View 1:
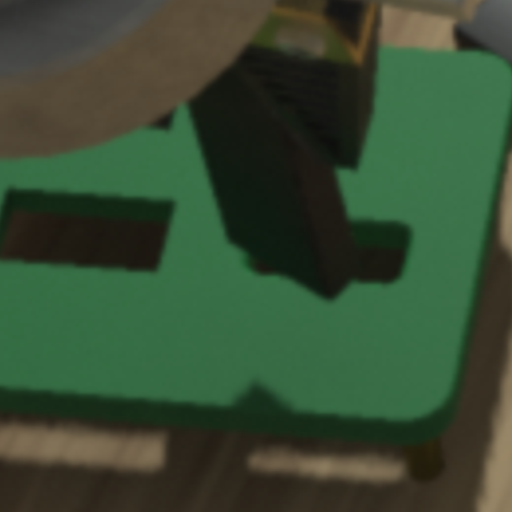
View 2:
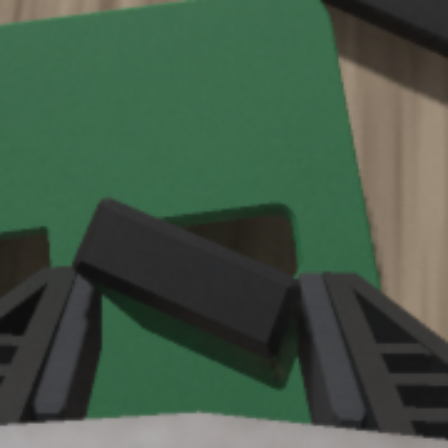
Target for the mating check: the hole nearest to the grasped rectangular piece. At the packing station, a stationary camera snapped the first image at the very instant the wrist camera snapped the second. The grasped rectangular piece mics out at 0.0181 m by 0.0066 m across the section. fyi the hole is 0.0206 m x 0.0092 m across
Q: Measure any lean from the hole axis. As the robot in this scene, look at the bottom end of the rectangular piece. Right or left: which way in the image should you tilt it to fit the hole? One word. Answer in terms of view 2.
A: left
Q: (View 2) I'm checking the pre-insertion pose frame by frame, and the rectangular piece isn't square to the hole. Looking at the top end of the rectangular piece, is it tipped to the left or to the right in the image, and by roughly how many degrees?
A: To the left, about 3°
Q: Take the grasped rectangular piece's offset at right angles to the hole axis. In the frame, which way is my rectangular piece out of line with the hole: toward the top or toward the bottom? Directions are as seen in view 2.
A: bottom
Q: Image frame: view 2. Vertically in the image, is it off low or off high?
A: Low
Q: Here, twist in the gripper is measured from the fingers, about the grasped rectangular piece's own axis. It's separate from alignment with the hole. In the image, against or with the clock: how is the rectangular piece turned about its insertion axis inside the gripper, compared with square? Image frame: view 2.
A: with the clock
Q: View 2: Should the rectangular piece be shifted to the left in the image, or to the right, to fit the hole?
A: It should be shifted to the left.
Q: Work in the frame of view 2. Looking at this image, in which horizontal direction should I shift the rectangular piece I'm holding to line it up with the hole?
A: To the left.
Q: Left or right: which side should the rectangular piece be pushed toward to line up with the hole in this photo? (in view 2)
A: left
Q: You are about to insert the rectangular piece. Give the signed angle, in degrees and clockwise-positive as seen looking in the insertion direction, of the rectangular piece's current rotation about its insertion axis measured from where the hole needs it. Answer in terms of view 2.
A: +30°
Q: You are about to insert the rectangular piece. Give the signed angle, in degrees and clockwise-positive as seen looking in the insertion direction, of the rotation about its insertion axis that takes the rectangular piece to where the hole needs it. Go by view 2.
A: -30°
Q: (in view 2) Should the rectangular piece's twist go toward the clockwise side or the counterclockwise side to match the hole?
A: counterclockwise
